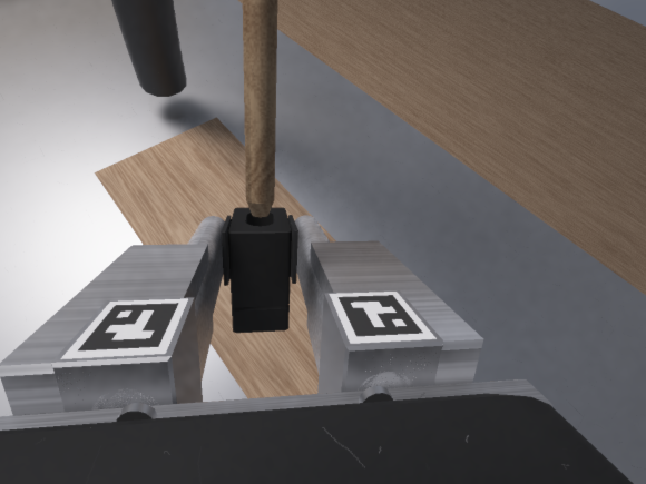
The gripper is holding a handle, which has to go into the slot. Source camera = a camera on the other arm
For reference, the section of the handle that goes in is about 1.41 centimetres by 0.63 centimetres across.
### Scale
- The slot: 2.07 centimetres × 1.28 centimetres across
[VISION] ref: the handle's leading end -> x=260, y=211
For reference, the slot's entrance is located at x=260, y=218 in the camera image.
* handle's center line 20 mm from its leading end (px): x=260, y=122
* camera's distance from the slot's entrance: 13.3 cm
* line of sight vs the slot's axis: 71°
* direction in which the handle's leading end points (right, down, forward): [-0.03, 0.95, 0.33]
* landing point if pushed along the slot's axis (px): x=260, y=294
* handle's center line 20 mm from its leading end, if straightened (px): x=259, y=122
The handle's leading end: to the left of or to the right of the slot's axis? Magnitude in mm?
0.1 mm right
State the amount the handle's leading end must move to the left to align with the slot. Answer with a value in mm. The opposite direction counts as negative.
0.1
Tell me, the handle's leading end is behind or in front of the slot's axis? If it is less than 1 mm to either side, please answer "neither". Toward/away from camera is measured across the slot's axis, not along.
in front
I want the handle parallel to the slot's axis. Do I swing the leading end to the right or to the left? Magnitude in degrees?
0°
